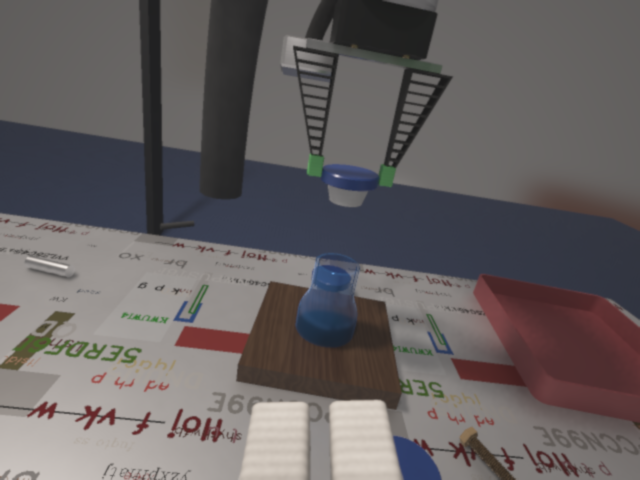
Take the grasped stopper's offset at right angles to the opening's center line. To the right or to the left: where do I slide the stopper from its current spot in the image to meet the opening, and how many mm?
To the right, 4.1 mm

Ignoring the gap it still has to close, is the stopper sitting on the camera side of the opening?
No
